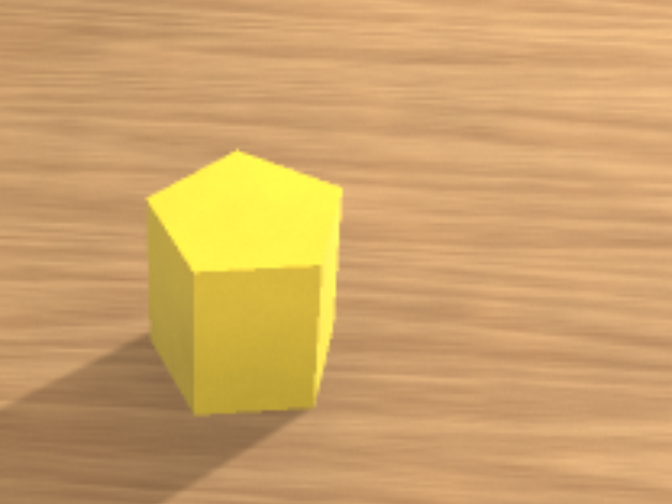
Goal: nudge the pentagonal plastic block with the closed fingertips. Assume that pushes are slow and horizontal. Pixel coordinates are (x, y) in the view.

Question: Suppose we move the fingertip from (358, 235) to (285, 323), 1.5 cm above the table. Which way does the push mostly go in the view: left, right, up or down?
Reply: down

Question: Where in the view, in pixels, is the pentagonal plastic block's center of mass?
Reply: (246, 286)

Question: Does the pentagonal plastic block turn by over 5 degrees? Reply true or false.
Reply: true
